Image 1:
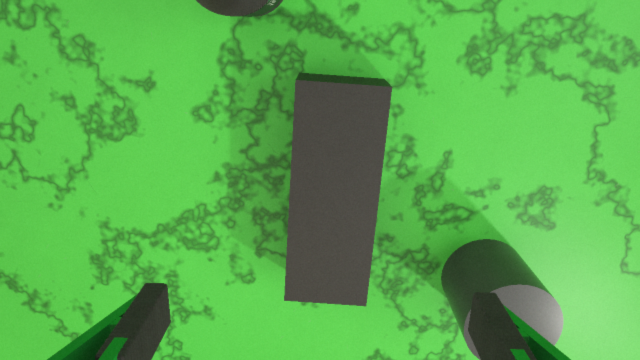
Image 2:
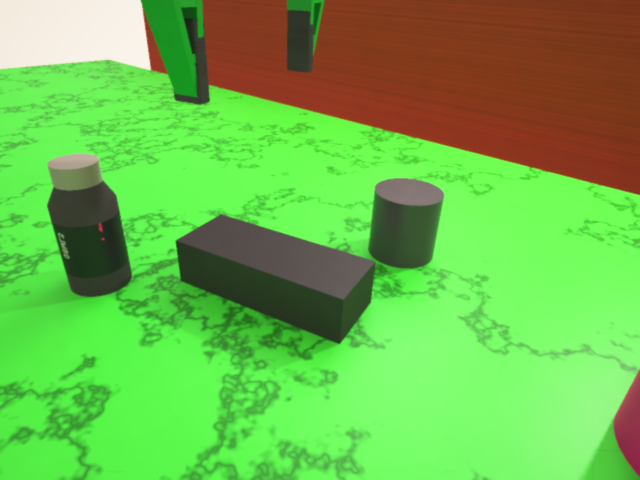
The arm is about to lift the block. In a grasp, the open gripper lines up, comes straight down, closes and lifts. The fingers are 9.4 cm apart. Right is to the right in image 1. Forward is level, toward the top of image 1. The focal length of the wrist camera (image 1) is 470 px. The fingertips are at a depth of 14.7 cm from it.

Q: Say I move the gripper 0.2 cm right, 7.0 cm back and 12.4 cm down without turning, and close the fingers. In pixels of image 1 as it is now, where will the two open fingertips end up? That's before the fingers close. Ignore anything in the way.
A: (248, 286) and (402, 290)

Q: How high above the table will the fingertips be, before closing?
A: 1.4 cm

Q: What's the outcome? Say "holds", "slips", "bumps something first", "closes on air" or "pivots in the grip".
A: holds

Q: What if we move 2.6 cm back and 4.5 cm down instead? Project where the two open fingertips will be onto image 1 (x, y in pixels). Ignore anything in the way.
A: (210, 294) and (432, 300)

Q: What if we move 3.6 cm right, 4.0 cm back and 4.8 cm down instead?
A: (297, 320) and (513, 326)
